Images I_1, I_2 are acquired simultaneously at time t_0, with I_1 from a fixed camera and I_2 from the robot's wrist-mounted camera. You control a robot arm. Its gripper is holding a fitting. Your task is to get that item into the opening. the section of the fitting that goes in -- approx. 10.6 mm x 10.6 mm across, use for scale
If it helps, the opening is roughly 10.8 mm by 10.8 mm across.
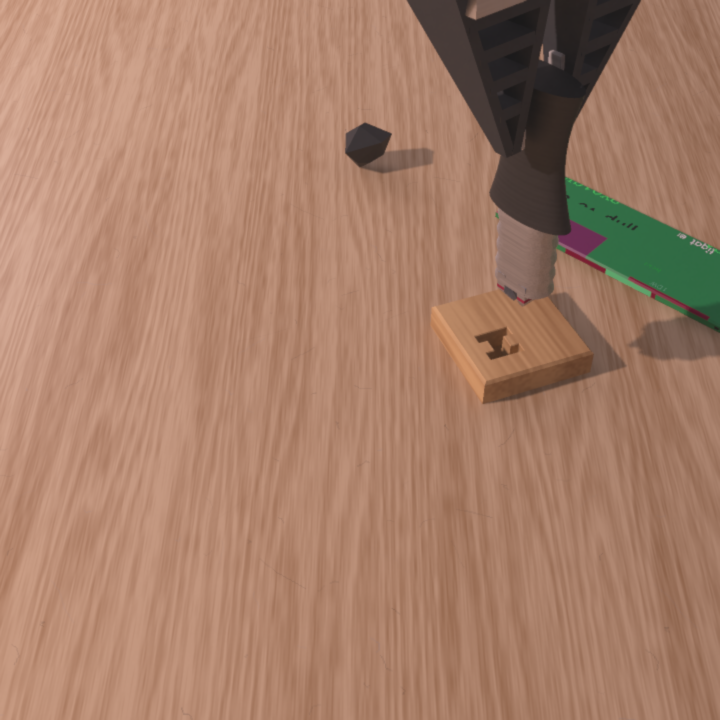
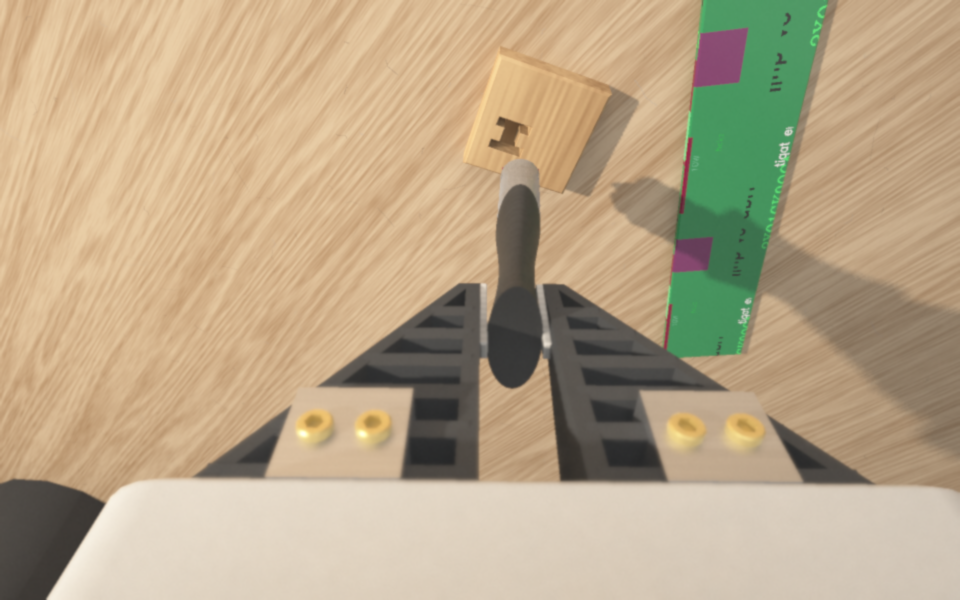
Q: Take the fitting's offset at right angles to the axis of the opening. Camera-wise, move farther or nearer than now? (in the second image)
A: Nearer
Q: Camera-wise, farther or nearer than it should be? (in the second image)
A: Farther
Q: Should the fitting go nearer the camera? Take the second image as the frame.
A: Yes
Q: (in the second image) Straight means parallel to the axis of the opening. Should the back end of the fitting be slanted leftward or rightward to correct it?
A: It should be slanted rightward.
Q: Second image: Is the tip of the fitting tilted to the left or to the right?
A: The tip is tilted to the right.
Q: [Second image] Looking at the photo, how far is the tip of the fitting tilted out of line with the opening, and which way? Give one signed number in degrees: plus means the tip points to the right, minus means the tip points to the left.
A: 2°
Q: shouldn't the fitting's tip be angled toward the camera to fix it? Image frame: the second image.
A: yes
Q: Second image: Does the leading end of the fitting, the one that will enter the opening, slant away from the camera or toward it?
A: away
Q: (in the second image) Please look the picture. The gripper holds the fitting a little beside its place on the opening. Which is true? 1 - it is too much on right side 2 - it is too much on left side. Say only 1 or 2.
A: 1
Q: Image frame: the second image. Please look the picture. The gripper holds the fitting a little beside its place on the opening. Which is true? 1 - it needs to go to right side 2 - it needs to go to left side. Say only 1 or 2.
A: 2
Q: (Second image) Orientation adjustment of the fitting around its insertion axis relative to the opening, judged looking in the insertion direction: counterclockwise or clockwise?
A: clockwise
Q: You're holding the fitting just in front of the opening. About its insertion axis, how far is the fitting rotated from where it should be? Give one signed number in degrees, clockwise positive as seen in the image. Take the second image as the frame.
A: -18°
